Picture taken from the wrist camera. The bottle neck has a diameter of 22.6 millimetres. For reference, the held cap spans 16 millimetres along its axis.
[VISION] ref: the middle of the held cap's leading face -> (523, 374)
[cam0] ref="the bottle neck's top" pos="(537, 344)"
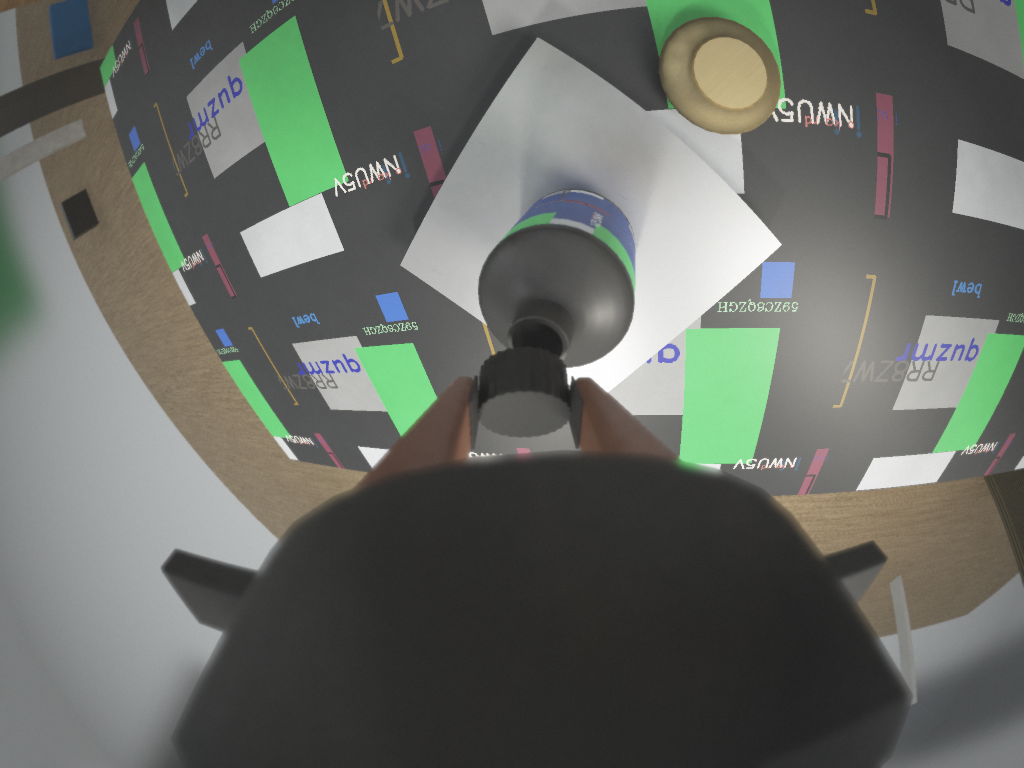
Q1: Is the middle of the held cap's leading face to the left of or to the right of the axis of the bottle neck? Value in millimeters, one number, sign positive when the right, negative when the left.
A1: -0.6

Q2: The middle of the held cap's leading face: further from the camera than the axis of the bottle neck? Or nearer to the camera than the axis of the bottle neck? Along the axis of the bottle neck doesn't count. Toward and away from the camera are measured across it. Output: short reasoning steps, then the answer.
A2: Leading end at (523, 374), bottle neck at (537, 344)
Gap along the axis ≈ 13.5 mm
Pushed straight on, it lands at (532, 351)
Its miss has a component of 7.3 px further from the camera
Scale that way ≈ 2.26 px/mm
Offset = 7.3 / 2.26 = 3.2 mm
Answer: further

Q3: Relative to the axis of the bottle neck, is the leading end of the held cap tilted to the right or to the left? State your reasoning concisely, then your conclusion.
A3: Leading end at (523, 374)
10 mm back along its center line: (524, 400)
If it were straight, that would be at (515, 394)
The difference has a component of 10.2 px to the right
At about 3.2 px/mm, that's 10.2 / 3.2 = 3.2 mm
Its rear end leans asin(3.2 / 10) = 19° that way, so its leading end points to the left
Answer: left

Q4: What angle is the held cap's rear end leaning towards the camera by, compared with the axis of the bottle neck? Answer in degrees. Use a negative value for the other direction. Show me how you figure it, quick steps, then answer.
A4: Leading end at (523, 374)
10 mm back along its center line: (524, 400)
If it were straight, that would be at (515, 394)
The difference has a component of 4.1 px further from the camera
At about 2.27 px/mm, that's 4.1 / 2.27 = 1.8 mm
Its rear end leans asin(1.8 / 10) = 10° that way, so its leading end points nearer to the camera
Answer: -10
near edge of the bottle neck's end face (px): (546, 320)
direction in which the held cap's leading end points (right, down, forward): [0.00, -0.83, 0.56]
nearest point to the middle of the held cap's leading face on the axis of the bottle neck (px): (528, 368)
